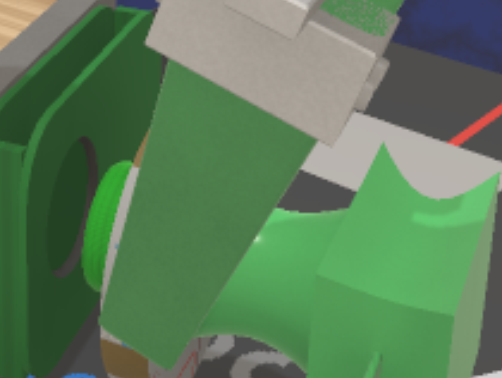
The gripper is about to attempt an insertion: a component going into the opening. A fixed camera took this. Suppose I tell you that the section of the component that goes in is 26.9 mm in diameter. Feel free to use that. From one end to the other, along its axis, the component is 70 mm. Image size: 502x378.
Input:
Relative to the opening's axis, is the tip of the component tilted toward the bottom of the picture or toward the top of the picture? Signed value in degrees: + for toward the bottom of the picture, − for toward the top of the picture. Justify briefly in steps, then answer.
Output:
Tip at [107, 223]
50 mm back along its center line: [354, 300]
If it were straight, that would be at [358, 285]
The difference has a component of 14.9 px toward the bottom of the picture
At about 5.53 px/mm, that's 14.9 / 5.53 = 2.7 mm
Its back end leans asin(2.7 / 50) = 3° that way, so its tip points toward the top of the picture
So: -3
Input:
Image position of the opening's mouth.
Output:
[73, 206]
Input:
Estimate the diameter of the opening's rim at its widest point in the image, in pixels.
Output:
134 px
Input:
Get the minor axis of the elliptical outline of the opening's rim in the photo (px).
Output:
41 px
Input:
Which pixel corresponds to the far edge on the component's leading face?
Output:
[125, 228]
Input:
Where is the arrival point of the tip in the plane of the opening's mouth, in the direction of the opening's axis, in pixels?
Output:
[68, 214]
